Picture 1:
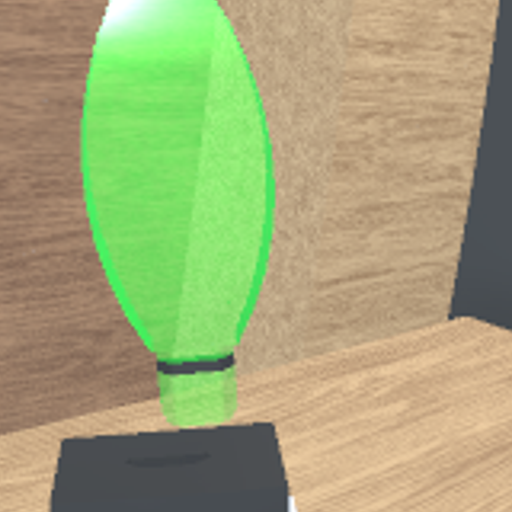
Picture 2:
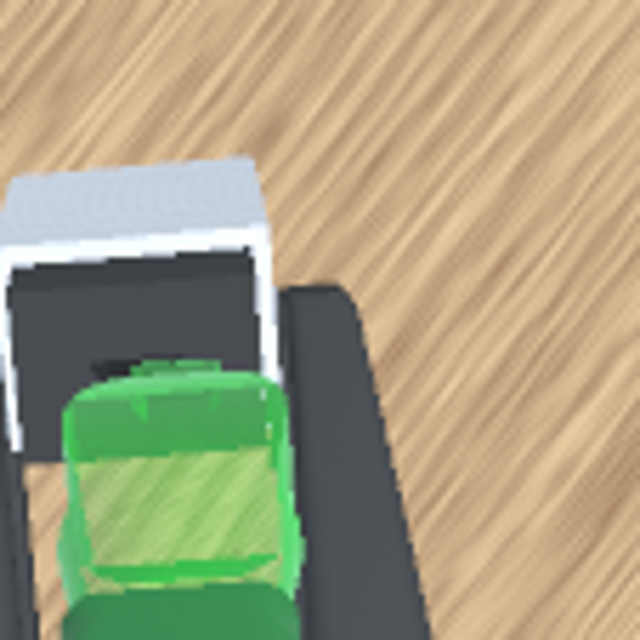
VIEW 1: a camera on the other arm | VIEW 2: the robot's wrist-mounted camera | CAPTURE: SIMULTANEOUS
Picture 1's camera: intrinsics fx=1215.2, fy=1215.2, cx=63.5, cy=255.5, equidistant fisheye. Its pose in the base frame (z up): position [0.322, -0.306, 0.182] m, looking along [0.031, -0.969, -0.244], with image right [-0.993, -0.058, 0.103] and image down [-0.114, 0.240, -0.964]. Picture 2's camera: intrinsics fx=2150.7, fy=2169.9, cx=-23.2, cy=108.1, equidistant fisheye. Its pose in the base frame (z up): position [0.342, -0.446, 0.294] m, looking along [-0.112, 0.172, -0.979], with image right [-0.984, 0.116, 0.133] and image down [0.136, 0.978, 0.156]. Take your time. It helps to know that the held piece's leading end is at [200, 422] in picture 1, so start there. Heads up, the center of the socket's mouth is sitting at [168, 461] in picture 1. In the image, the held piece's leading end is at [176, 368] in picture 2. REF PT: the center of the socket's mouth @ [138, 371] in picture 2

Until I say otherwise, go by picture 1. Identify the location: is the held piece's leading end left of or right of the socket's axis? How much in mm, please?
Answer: Right, 2.9 mm
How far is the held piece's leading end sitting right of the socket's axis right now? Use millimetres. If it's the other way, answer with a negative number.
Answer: 2.9
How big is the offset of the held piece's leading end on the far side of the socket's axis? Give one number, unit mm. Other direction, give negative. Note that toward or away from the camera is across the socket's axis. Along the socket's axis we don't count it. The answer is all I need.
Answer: 0.9
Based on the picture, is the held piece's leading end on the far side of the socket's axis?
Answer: Yes
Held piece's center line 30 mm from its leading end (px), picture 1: [166, 55]
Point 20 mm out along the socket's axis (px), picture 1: [146, 224]
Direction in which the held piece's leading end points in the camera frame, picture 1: [0.11, 0.97, 0.23]
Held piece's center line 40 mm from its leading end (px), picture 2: [180, 584]
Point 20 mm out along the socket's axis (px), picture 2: [136, 463]
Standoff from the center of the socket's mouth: 2.8 mm
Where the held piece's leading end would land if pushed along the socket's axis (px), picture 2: [176, 356]
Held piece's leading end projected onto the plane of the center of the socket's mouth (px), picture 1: [203, 454]
